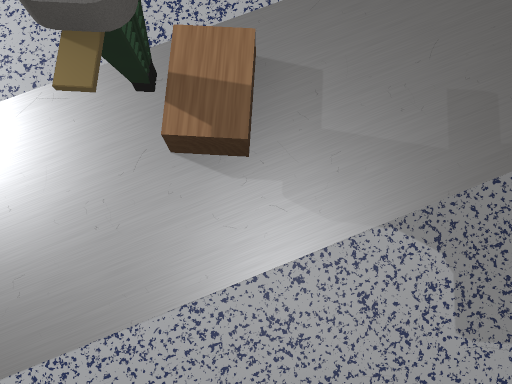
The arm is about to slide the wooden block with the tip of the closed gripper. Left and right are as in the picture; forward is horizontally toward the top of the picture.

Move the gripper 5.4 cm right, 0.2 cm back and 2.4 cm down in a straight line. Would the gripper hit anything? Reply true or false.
true
